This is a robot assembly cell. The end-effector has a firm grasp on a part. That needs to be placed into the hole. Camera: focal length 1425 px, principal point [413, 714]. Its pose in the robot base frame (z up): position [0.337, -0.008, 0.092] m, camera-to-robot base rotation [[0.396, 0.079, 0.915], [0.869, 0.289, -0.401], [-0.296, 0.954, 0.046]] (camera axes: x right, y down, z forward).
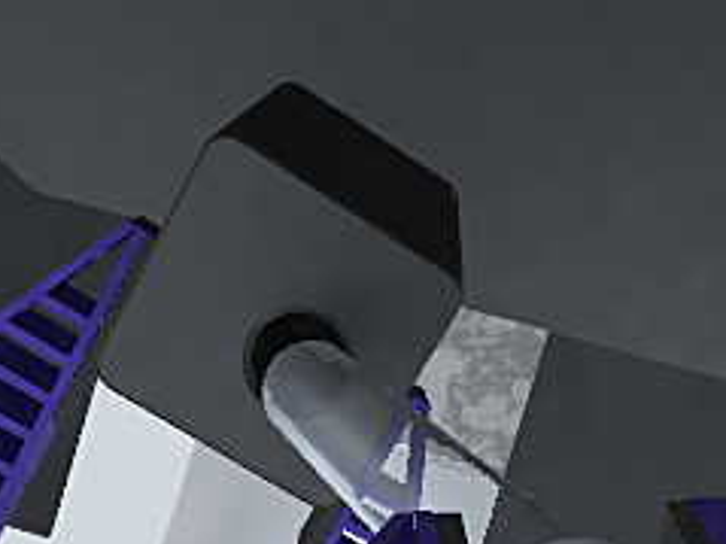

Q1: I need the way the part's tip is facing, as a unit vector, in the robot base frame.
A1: [0.60, -0.75, -0.28]
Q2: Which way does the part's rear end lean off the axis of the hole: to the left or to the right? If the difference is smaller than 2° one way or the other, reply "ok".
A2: Right
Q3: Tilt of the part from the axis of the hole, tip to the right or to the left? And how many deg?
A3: 20° left
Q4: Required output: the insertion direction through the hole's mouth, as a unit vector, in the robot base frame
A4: [0.78, -0.47, -0.41]
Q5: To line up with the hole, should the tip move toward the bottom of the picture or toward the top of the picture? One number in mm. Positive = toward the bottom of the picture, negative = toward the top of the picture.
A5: 0.1
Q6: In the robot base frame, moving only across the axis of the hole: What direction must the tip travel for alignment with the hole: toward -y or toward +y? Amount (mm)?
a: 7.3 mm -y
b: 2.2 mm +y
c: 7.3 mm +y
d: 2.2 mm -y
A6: d
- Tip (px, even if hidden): [308, 388]
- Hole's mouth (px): [298, 363]
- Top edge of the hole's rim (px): [297, 314]
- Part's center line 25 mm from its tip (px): [364, 440]
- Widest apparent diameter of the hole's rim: 100 px
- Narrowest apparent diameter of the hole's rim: 95 px
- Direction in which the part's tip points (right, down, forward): [-0.33, -0.44, 0.84]
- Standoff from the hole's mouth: 13.6 mm
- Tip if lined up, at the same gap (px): [289, 389]
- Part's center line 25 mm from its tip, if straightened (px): [291, 444]
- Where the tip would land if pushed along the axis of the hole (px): [316, 363]
